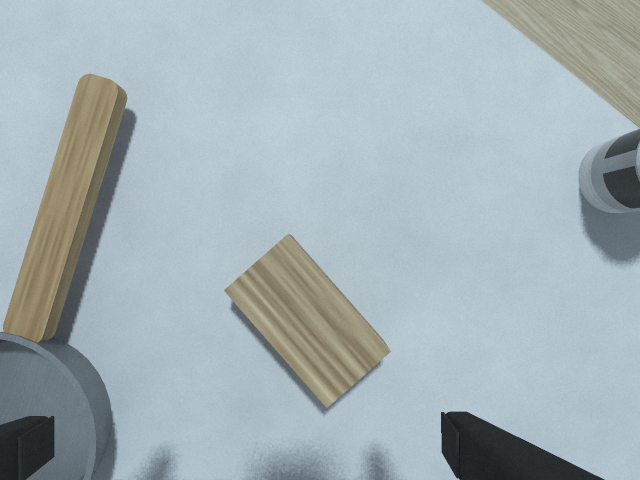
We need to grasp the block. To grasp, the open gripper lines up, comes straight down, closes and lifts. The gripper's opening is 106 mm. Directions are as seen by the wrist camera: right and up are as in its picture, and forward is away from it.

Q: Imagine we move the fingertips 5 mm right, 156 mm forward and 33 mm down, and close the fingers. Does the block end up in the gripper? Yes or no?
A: No
